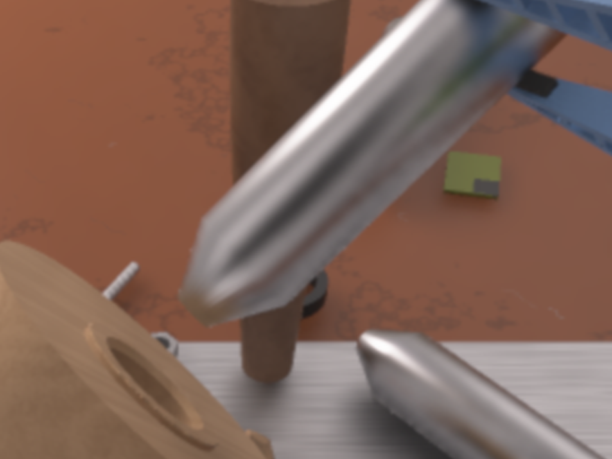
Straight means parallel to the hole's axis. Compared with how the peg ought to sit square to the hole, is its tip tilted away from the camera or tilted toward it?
Toward it
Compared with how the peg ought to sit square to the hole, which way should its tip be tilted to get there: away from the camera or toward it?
Away from the camera
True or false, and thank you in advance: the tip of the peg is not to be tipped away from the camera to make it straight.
False
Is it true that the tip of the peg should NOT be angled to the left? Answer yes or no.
yes
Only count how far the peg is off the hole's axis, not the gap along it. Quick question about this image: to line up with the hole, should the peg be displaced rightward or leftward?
It should be displaced rightward.
